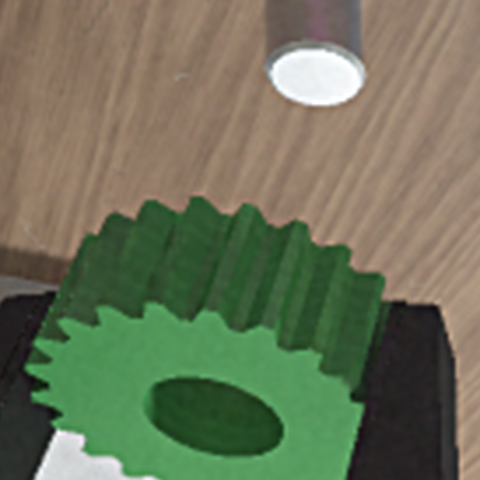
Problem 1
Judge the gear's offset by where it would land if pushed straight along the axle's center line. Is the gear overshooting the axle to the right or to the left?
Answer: left

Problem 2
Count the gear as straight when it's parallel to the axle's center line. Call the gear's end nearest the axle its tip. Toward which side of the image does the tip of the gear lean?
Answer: Right

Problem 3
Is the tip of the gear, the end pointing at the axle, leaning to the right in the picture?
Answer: Yes

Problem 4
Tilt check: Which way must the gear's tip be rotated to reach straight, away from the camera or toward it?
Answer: The tip must be rotated 10° toward the camera.

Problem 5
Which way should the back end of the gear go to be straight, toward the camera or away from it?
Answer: Away from the camera, by 10°.

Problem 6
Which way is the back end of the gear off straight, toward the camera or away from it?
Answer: Toward the camera, by 10°.

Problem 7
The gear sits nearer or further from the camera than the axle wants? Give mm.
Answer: Further, 8.2 mm.

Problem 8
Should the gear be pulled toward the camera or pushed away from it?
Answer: pulled

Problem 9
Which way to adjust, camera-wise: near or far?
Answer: Near.
